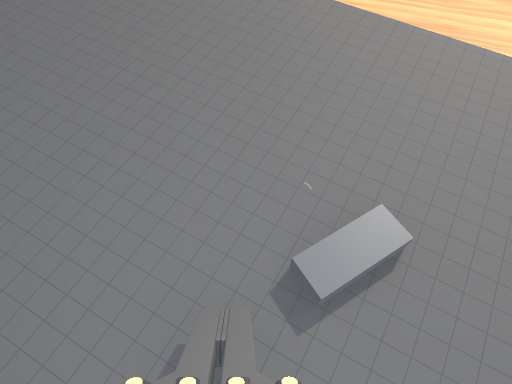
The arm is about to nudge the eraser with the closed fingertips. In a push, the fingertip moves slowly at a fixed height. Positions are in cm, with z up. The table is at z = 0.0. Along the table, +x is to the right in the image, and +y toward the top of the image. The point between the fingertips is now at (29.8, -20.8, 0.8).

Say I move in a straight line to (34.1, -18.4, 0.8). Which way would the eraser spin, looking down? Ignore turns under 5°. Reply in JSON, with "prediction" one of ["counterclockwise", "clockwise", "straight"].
{"prediction": "straight"}
